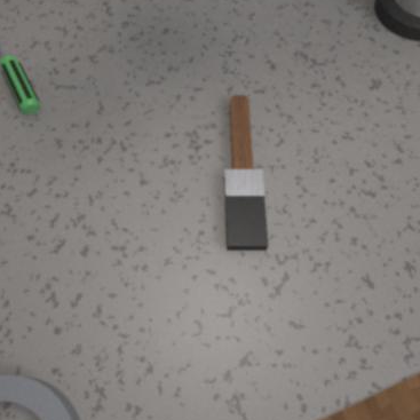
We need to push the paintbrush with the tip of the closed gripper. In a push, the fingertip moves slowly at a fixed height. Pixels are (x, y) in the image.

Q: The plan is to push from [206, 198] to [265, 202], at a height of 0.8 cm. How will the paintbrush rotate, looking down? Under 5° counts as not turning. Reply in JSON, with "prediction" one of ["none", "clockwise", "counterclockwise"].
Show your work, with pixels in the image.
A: In the image, it goes mostly right.
The center of mass is at [243, 175].
The push's line passes below the center of mass.
Pushing right, below the center of mass, turns it counterclockwise.
Answer: {"prediction": "counterclockwise"}
